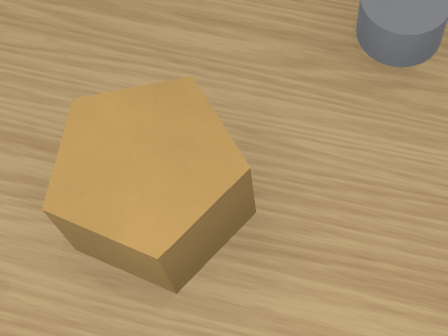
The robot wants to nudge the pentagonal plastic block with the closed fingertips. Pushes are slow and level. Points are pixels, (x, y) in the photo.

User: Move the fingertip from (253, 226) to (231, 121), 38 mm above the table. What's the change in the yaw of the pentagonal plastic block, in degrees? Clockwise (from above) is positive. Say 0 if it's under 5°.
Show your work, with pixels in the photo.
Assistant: In the photo, it goes mostly up.
The center of mass is at (153, 183). Projected to the push's height, it's at (145, 164).
The push's line passes right of the center of mass.
Pushing up, right of the center of mass, turns it counterclockwise.
Answer: -36
